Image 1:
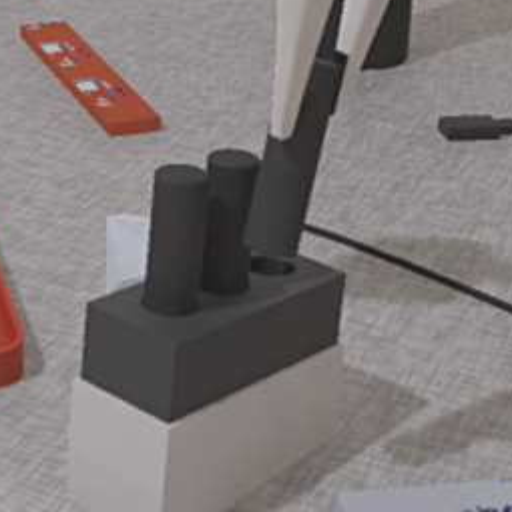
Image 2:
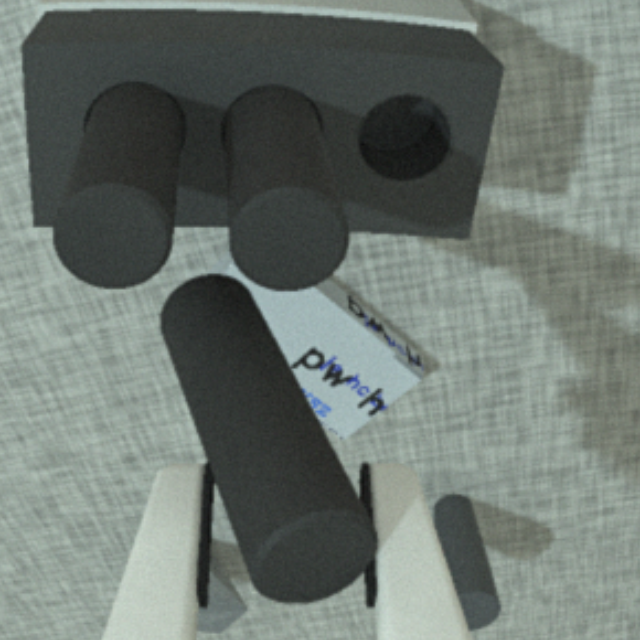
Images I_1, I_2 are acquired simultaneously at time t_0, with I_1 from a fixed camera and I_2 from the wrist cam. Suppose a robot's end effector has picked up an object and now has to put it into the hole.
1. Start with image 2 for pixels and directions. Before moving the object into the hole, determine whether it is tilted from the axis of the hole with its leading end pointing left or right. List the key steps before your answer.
Leading end at (206, 314)
50 mm back along its center line: (292, 506)
If it were straight, that would be at (207, 518)
The difference has a component of 82.6 px right
At about 7.37 px/mm, that's 82.6 / 7.37 = 11.2 mm
Its rear end leans asin(11.2 / 50) = 13° that way, so its leading end points left
Answer: Left

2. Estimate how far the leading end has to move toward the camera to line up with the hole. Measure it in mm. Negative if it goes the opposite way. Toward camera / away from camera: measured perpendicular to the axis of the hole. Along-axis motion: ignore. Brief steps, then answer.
Image 2: leading end at (206, 314), hole at (406, 140)
Image 1: leading end at (269, 250), hole at (269, 264)
Let g be the gap along the axis, d the offset away from image 2's camera, and s the offset to the right in image 2
s ≈ -41.8 mm
In image 2 it looks 11.6 mm out along the axis: 0.41 g + 0.87 d + 0.27 s = 11.6
In image 1 it looks 4.3 mm out along the axis: 0.92 g - 0.14 d + 0.36 s = 4.3
Solving: g = 23.4 mm, d = 15.3 mm
Answer: 15.3

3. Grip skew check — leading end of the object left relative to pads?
Yes
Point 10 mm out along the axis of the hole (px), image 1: (272, 237)
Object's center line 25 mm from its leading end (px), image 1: (287, 172)
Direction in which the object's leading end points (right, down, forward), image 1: [-0.22, 0.97, 0.06]
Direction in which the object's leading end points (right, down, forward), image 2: [-0.30, -0.68, 0.67]
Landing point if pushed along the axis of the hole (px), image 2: (207, 250)
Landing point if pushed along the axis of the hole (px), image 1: (261, 320)
